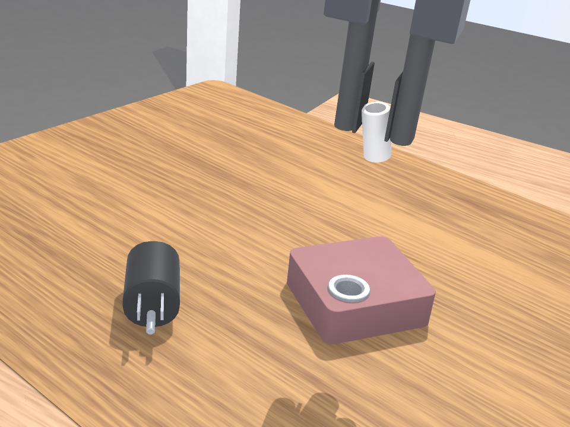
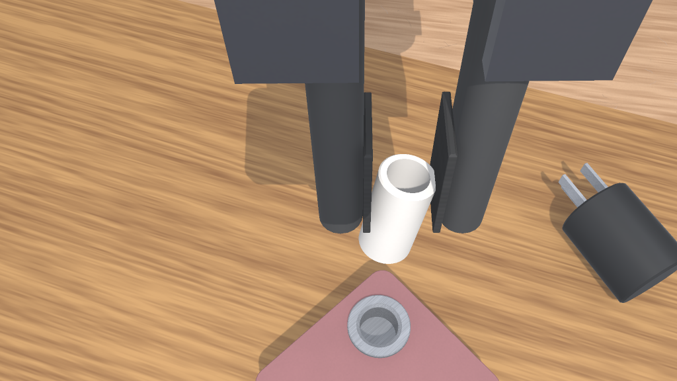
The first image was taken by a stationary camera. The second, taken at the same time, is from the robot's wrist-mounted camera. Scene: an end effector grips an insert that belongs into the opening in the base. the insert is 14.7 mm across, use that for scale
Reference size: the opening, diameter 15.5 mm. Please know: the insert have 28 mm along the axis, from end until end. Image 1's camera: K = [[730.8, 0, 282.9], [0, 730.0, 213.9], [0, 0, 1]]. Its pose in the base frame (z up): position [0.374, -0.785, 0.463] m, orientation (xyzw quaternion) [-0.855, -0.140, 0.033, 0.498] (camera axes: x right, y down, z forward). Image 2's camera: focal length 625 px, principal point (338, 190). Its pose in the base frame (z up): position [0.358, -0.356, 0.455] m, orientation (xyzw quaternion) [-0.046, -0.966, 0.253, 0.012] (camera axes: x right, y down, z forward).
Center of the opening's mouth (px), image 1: (349, 286)
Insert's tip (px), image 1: (377, 155)
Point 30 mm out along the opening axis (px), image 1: (355, 243)
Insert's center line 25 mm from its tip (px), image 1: (375, 113)
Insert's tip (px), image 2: (384, 241)
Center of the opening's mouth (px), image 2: (379, 324)
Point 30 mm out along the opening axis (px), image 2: (383, 299)
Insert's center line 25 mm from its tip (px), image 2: (405, 184)
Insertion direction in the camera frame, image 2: [0.00, 0.49, 0.87]
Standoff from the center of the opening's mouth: 85.9 mm
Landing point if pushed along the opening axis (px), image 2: (370, 332)
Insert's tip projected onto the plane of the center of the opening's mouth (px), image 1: (356, 285)

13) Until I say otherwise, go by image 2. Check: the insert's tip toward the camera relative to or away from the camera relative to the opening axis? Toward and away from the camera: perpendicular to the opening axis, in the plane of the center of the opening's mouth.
Toward

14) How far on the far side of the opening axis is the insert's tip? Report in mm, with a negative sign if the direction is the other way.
-3.7

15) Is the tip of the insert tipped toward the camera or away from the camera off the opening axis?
Toward

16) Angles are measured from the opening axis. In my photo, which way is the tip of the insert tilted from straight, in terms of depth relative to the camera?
Toward the camera

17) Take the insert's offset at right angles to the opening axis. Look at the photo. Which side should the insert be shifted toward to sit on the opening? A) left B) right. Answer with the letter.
B

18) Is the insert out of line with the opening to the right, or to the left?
left

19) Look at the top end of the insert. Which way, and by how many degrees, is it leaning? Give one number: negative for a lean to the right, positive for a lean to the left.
-6.3°

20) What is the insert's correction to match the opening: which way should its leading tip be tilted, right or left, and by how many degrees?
Right, 6.3 degrees
